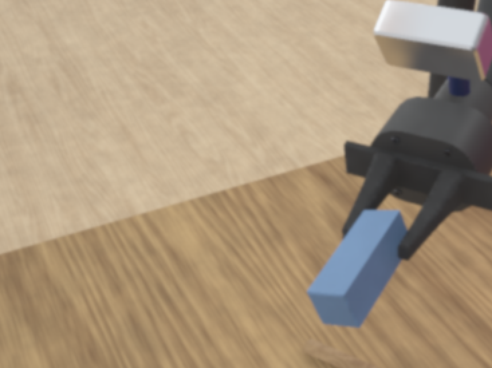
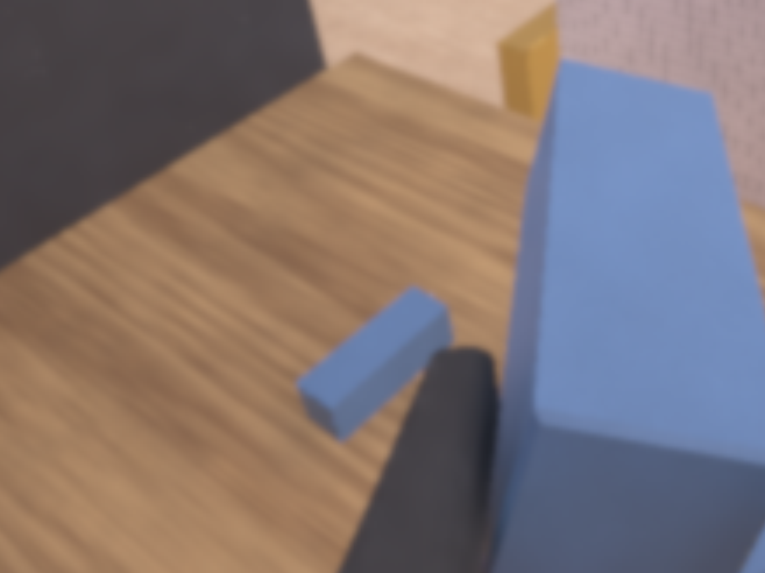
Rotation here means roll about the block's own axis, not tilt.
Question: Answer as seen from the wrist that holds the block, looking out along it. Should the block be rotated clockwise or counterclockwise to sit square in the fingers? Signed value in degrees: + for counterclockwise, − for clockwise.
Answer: 17.5
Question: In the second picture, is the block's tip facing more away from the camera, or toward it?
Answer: away
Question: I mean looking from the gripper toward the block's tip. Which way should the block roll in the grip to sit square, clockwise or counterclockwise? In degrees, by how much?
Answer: counterclockwise, 17.5 degrees
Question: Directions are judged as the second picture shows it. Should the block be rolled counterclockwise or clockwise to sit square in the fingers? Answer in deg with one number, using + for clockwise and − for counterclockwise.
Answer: -17.5
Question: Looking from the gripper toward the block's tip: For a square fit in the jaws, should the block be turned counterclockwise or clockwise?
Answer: counterclockwise
